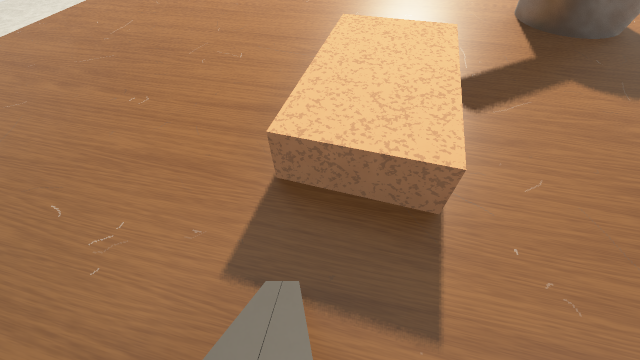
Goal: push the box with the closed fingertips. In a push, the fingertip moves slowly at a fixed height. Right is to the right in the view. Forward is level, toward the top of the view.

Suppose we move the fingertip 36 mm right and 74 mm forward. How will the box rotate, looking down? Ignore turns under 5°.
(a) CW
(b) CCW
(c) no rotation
c
